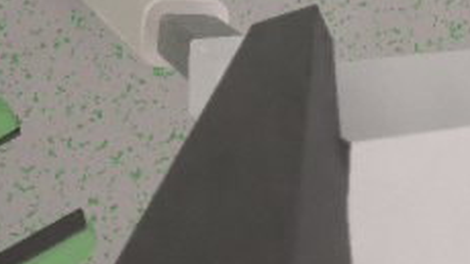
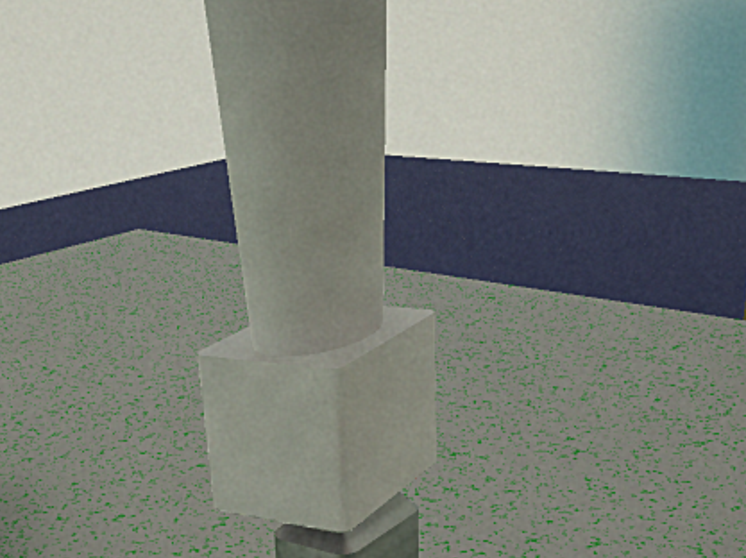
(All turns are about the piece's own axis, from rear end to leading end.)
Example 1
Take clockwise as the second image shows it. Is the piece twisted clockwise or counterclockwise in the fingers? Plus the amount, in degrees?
28 degrees clockwise
